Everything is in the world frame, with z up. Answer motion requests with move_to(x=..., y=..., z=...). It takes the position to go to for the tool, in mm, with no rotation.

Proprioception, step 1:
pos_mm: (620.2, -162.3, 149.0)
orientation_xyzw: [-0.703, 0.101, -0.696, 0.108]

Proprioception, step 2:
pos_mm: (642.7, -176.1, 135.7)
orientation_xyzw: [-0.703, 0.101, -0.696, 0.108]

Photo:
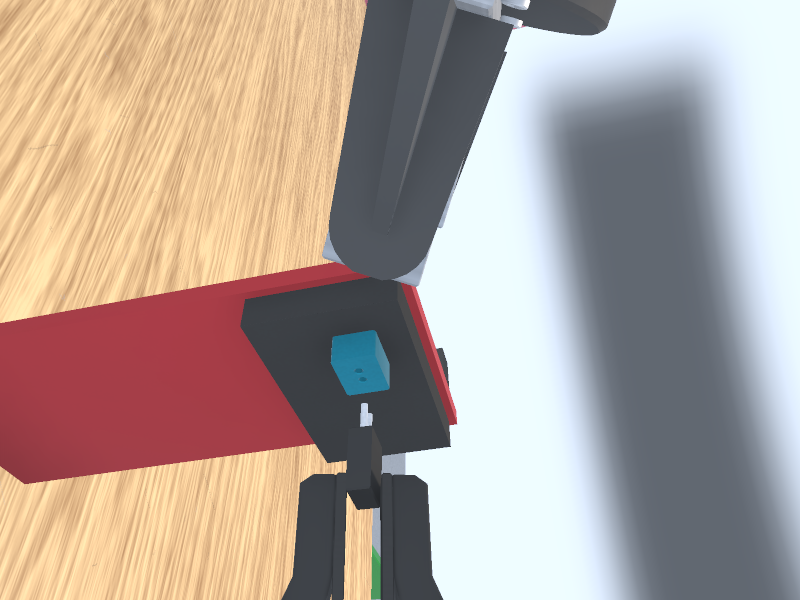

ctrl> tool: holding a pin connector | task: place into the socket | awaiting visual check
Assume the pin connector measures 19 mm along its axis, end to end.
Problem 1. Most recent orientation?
[-0.703, 0.101, -0.696, 0.108]
